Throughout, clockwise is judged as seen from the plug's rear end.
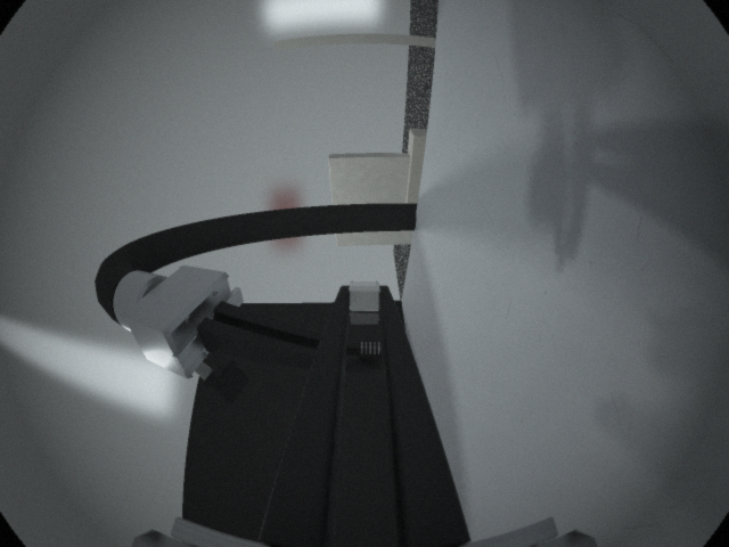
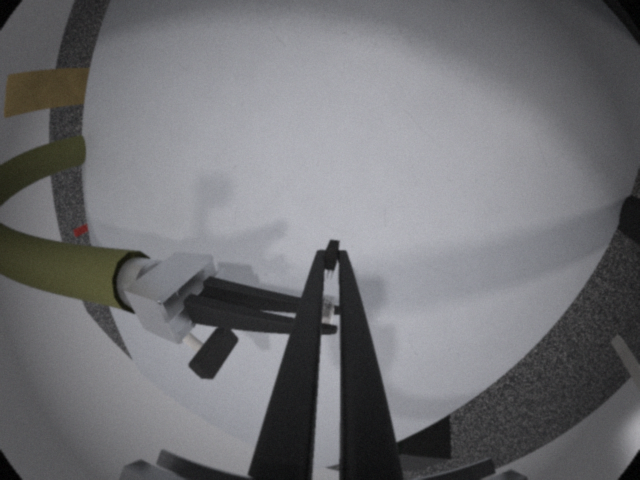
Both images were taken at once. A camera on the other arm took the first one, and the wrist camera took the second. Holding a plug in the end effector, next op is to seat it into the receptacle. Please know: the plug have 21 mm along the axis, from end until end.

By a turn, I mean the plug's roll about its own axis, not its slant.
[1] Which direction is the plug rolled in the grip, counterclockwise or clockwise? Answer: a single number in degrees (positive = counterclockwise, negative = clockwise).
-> -9.8
